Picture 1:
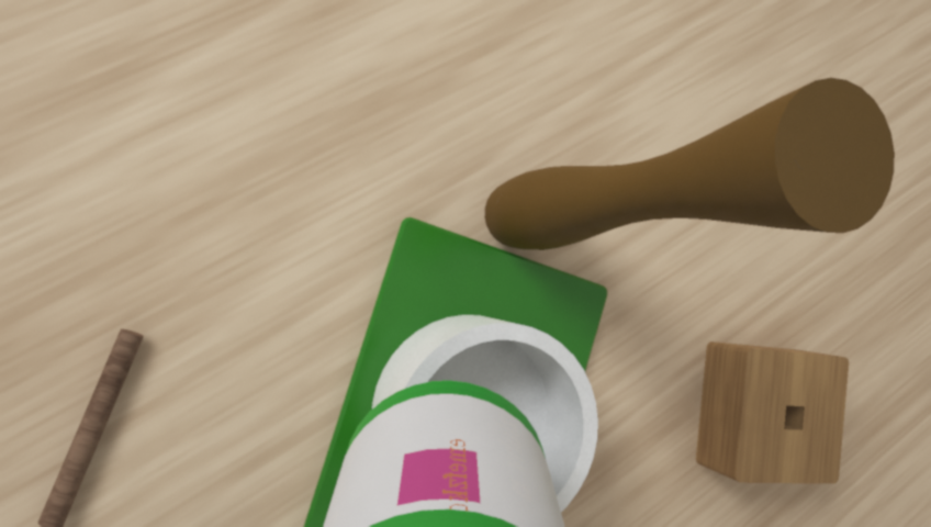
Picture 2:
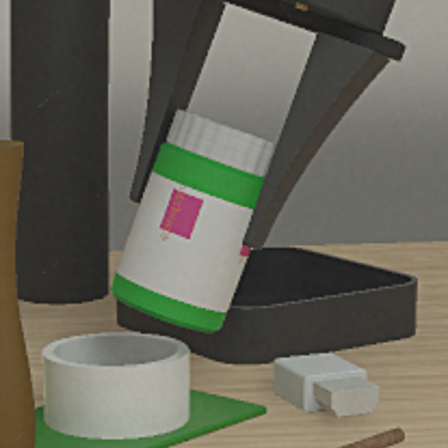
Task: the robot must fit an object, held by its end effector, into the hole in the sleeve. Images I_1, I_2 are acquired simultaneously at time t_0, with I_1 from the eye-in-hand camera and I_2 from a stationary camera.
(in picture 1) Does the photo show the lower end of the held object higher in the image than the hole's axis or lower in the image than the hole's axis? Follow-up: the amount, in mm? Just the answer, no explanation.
2.7 mm lower

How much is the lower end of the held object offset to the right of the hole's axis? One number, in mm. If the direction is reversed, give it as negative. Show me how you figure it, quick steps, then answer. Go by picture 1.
Leading end at (445, 469), hole at (500, 433)
Gap along the axis ≈ 15.3 mm
Pushed straight in, it lands at (427, 450)
Its miss has a component of 72.9 px to the left
Scale that way ≈ 3.86 px/mm
Offset = 72.9 / 3.86 = 18.9 mm
Answer: -18.9

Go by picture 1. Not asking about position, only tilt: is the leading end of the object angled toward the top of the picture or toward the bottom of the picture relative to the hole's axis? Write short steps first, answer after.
Leading end at (445, 469)
10 mm back along its center line: (445, 495)
If it were straight, that would be at (459, 484)
The difference has a component of 10.7 px toward the bottom of the picture
At about 4.87 px/mm, that's 10.7 / 4.87 = 2.2 mm
Its rear end leans asin(2.2 / 10) = 13° that way, so its leading end points toward the top of the picture
Answer: up

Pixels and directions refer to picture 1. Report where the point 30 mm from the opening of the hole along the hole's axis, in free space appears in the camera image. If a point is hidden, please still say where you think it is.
(552, 469)

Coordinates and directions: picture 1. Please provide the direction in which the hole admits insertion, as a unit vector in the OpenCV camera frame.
[-0.31, 0.00, 0.95]

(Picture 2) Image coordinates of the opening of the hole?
(115, 349)

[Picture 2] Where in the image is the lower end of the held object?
(163, 313)

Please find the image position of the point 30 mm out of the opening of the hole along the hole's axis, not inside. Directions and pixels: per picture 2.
(114, 272)

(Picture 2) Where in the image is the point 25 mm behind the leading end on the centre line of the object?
(186, 249)

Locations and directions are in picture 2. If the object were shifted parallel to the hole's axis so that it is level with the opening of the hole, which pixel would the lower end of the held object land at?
(164, 352)

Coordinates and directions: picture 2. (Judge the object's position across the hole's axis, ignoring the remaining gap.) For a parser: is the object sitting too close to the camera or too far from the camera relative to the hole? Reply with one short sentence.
It is too close to the camera.

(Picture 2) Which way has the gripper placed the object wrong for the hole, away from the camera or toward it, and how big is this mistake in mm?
Toward the camera, 5.5 mm.
